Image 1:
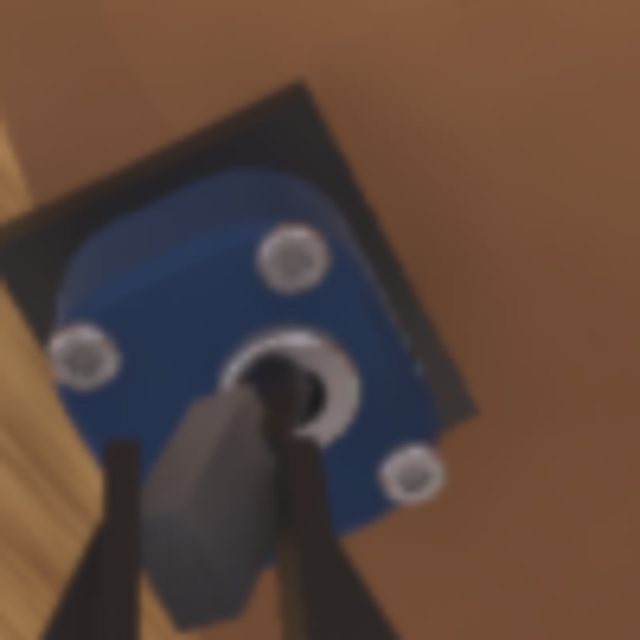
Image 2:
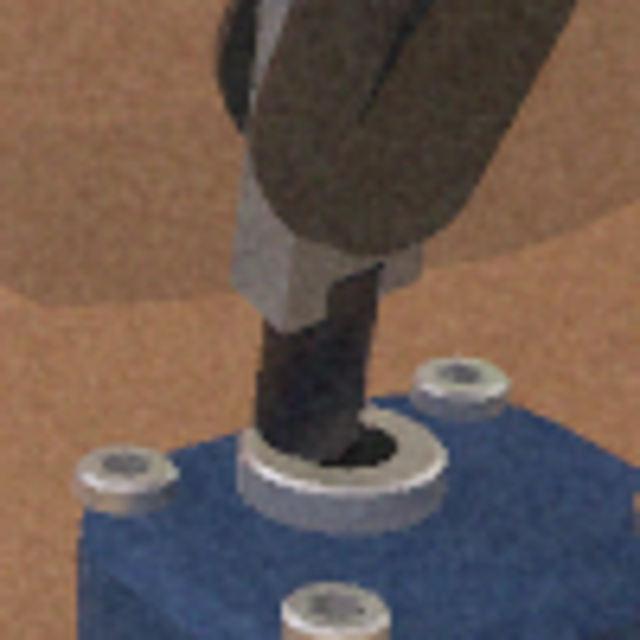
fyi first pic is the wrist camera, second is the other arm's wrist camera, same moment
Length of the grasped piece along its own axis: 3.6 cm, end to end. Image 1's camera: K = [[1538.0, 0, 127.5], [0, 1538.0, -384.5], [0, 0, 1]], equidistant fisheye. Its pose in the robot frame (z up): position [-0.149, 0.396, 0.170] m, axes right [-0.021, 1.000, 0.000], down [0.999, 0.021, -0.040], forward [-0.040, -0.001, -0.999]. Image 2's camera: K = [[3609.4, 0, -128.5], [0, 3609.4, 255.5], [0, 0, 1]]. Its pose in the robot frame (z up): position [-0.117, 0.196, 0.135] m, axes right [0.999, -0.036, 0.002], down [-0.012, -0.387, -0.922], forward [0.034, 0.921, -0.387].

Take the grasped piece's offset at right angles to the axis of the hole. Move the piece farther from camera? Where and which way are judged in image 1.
Yes

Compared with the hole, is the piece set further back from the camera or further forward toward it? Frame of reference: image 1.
Further forward

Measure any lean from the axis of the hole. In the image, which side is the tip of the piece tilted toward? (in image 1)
Right

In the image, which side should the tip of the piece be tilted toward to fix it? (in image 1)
Left
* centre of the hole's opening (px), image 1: (290, 398)
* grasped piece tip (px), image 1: (276, 384)
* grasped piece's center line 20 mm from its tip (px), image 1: (227, 480)
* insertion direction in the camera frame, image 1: [0.00, 0.04, 1.00]
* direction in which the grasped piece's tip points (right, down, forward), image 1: [0.29, 0.04, 0.96]
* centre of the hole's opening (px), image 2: (342, 444)
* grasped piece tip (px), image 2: (305, 424)
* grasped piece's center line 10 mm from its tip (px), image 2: (321, 311)
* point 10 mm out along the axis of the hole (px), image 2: (350, 308)
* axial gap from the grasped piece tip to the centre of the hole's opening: 2.3 mm
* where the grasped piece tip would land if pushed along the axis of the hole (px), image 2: (304, 456)
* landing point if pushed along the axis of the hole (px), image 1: (274, 374)

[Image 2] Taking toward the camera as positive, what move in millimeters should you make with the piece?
-2.2 mm

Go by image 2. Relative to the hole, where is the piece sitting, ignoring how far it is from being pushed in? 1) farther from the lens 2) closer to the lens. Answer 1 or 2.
2
